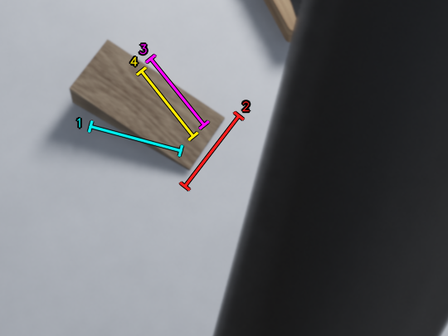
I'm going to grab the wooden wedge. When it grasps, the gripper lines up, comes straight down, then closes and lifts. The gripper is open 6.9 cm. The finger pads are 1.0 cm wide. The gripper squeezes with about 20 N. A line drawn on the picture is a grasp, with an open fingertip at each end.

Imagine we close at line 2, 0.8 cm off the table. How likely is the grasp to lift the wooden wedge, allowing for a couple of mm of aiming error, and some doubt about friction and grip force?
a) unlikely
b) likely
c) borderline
a
